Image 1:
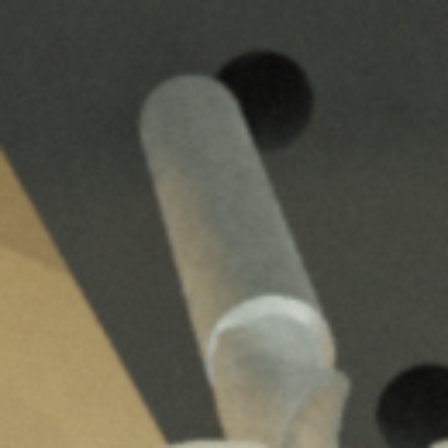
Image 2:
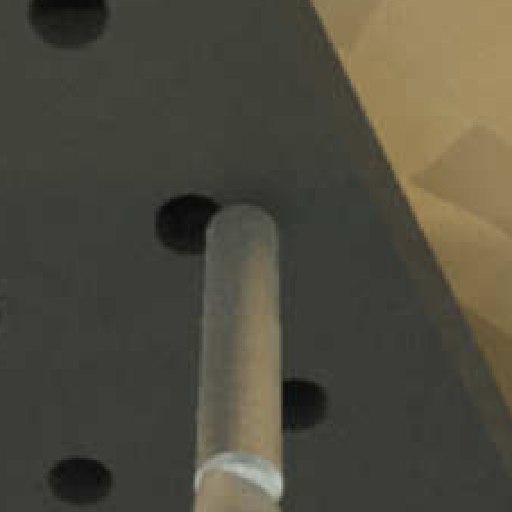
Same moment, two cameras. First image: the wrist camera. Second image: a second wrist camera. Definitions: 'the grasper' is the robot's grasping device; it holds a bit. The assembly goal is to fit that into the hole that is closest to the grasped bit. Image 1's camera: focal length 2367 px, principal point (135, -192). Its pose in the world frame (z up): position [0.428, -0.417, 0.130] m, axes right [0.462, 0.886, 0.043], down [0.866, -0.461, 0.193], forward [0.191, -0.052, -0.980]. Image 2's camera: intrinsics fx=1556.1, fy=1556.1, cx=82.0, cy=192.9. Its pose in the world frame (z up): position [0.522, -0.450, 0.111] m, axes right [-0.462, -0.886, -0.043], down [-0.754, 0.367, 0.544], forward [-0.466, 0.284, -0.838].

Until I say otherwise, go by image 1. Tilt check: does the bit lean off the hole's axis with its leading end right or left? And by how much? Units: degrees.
left, 3°
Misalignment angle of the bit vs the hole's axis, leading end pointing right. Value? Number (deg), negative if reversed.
-3
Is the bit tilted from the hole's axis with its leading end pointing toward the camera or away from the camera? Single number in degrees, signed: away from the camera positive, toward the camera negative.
-2
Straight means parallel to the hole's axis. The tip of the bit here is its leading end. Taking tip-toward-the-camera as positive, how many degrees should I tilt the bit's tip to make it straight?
-2 degrees
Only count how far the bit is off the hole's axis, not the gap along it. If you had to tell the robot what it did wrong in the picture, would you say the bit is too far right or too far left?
I'd say it's too far left.
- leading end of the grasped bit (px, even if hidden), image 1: (188, 119)
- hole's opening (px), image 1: (260, 101)
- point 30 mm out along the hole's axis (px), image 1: (338, 358)
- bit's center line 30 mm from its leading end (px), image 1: (284, 400)
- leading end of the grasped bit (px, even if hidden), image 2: (242, 230)
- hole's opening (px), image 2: (190, 224)
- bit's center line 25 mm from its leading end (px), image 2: (238, 468)
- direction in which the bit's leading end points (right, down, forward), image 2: [0.09, -0.53, 0.85]
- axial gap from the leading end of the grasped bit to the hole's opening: 0.12 cm
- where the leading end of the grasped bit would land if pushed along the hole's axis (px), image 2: (241, 220)
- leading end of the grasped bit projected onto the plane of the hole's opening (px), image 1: (187, 111)
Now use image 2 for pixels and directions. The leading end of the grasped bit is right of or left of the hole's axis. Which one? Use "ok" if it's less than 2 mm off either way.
right
